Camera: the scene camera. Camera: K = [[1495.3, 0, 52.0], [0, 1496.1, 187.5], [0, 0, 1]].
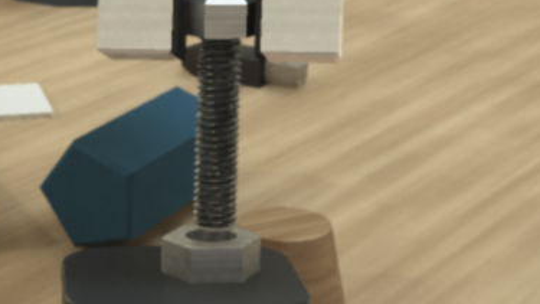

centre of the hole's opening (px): (211, 235)
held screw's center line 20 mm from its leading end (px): (217, 118)
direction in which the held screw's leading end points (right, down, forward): [0.00, 0.97, 0.24]
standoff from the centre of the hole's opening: 2.4 mm
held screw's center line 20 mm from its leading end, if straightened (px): (215, 118)
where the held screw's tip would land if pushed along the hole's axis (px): (214, 239)

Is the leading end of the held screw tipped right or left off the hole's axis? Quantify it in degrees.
1° left

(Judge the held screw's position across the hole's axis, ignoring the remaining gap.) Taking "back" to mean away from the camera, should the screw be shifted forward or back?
back
